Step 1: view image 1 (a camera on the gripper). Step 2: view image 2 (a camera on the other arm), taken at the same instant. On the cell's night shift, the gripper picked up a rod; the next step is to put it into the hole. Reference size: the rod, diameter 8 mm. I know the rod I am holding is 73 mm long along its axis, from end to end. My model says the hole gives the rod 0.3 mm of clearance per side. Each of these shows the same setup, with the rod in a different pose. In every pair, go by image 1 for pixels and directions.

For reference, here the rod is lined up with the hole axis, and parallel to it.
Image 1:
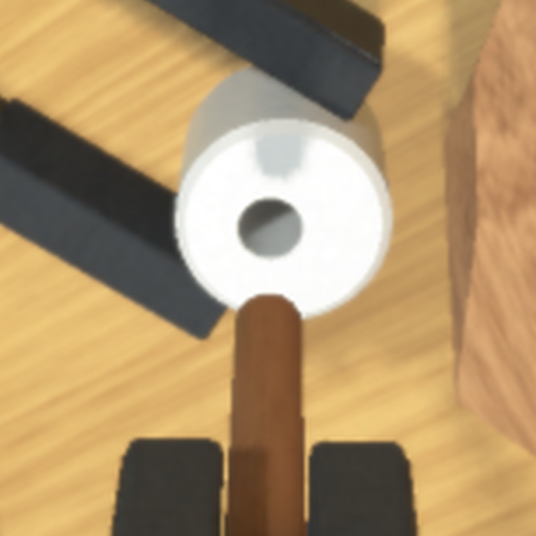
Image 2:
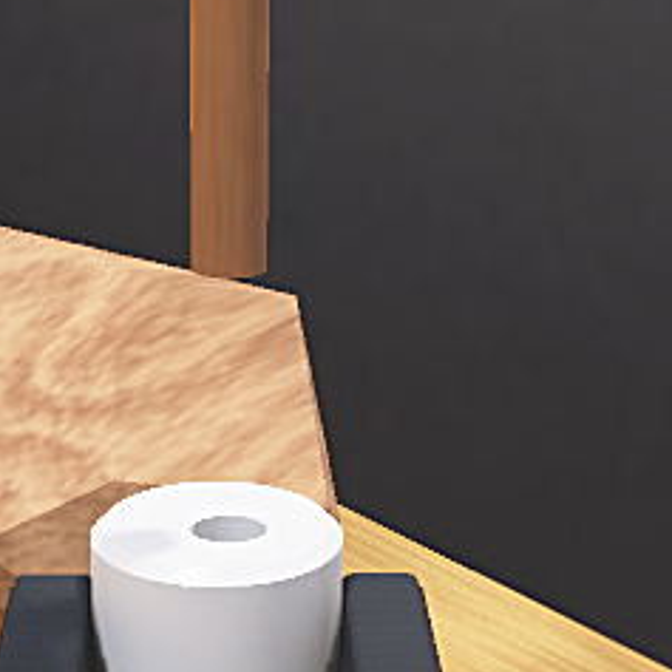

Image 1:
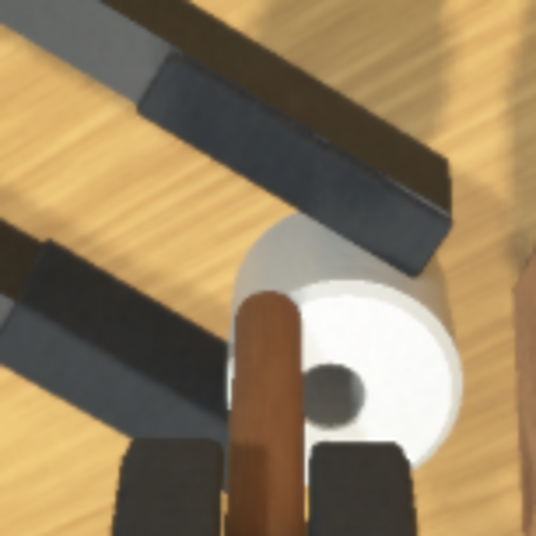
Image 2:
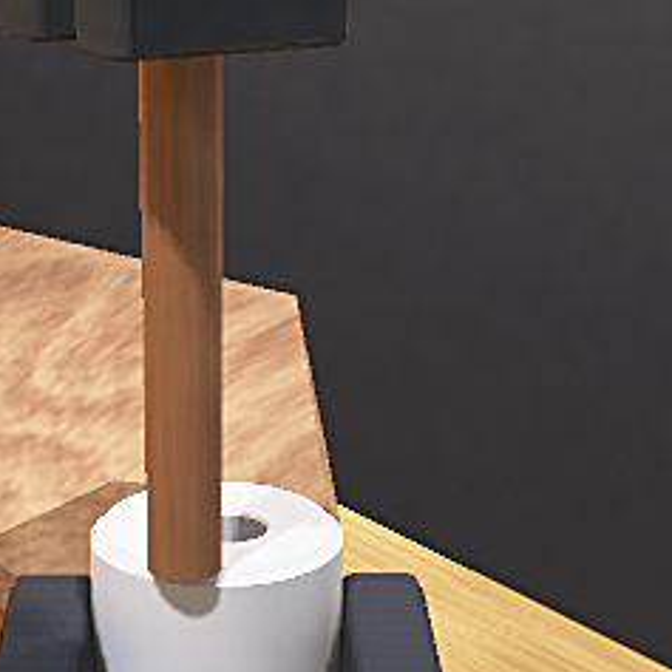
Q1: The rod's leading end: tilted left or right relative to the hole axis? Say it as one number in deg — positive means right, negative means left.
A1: 0
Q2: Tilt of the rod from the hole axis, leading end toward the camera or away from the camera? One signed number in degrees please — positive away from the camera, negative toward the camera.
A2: 0
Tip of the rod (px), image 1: (268,321)
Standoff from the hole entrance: 0.2 mm

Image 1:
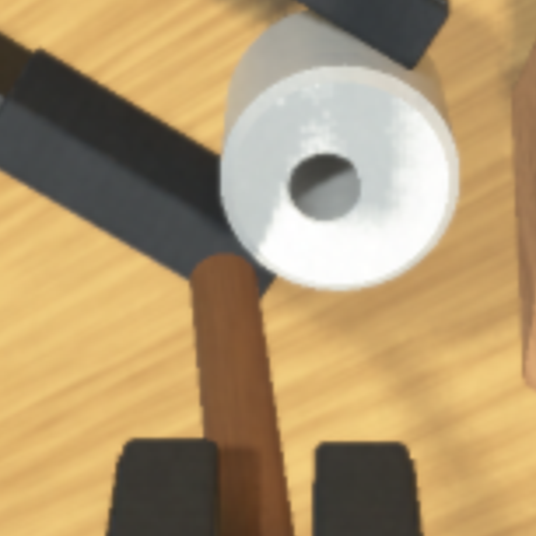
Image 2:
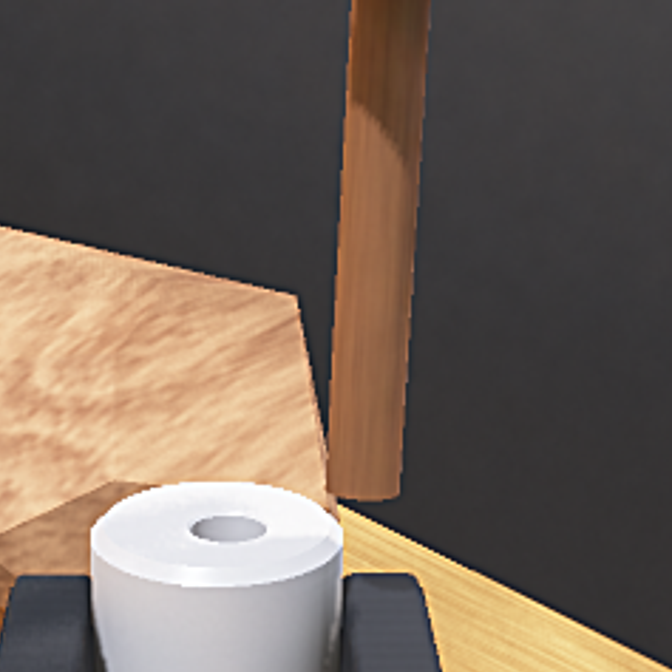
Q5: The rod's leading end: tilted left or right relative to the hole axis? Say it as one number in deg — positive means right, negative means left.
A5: -5
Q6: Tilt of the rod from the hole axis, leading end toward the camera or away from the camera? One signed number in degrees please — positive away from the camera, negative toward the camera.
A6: -5
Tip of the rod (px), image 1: (223,283)
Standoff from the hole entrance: 6.3 mm

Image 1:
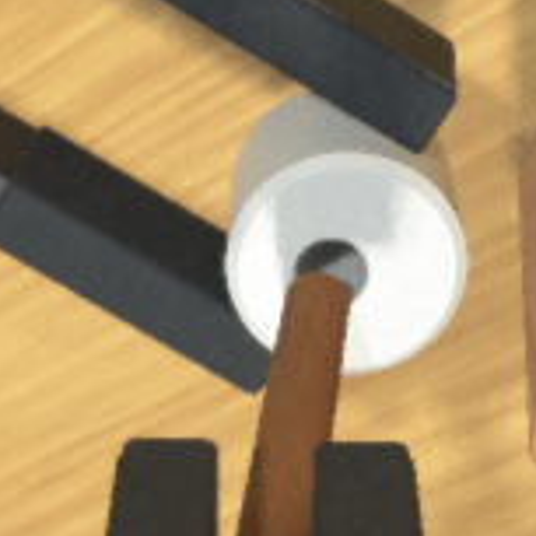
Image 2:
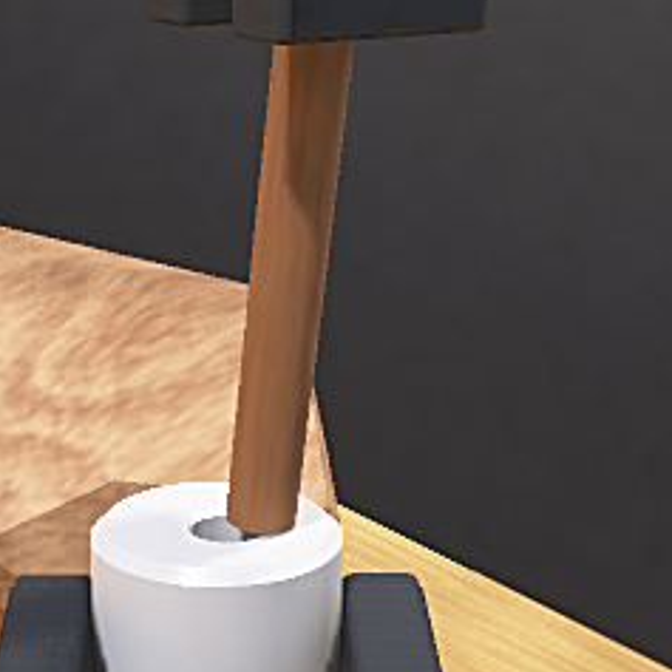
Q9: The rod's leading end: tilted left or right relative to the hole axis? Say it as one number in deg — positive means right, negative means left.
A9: +5
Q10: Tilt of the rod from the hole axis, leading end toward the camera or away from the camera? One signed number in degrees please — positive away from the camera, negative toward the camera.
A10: -3
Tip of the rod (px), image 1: (317,301)
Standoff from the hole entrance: 0.8 mm
